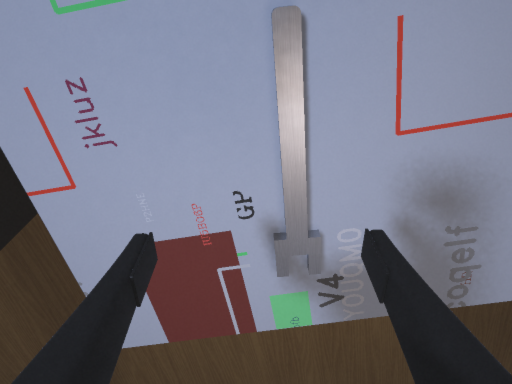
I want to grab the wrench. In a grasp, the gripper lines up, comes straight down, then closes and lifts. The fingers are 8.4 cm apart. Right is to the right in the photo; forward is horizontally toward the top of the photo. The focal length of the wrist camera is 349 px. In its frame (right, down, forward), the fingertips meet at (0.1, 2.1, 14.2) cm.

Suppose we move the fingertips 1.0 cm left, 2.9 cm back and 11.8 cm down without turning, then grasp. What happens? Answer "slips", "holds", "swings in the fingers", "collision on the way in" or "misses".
collision on the way in

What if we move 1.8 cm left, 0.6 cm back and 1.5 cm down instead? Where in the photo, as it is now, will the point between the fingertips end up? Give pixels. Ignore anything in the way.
(217, 235)

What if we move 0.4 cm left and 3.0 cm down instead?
(248, 206)

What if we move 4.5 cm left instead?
(147, 244)

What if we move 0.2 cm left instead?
(253, 244)

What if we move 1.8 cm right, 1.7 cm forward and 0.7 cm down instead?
(304, 199)

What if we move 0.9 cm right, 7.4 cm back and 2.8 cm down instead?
(273, 317)

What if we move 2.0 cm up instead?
(259, 279)

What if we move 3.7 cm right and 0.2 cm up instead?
(350, 247)
